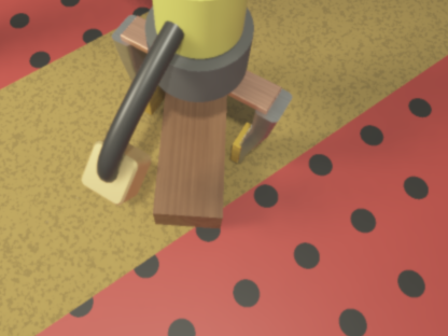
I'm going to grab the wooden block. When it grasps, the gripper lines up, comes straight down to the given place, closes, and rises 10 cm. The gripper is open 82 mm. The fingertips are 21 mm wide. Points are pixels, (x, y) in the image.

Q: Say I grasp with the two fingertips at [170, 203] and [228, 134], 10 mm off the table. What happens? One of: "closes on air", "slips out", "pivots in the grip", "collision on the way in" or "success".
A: collision on the way in
